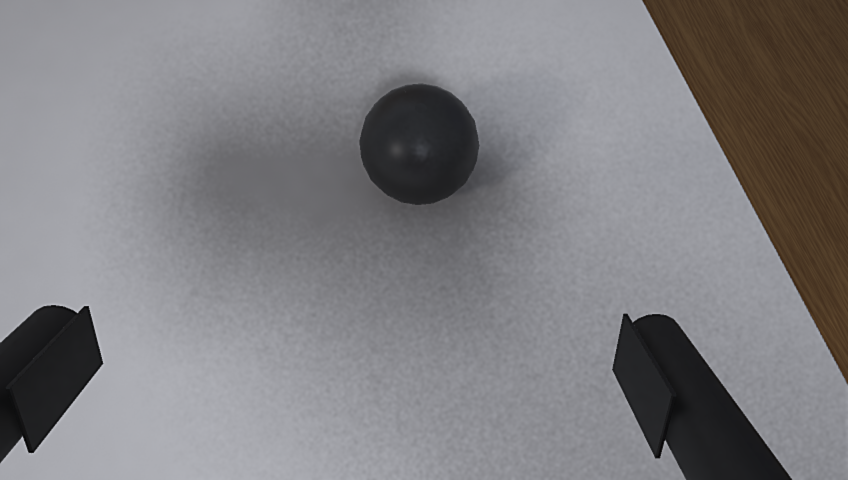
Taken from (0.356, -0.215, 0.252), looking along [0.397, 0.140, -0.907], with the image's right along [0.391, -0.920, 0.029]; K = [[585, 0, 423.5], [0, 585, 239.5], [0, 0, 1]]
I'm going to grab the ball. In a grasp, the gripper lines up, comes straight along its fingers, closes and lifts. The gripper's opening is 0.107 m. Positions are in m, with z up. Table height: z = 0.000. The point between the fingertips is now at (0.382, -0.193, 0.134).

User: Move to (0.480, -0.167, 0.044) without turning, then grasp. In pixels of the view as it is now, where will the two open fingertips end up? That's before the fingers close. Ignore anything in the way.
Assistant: (290, 158) and (547, 163)

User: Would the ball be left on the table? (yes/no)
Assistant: yes

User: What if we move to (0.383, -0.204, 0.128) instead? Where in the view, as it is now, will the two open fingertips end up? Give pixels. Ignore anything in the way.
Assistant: (154, 358) and (656, 364)

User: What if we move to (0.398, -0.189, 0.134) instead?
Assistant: (129, 260) and (621, 269)
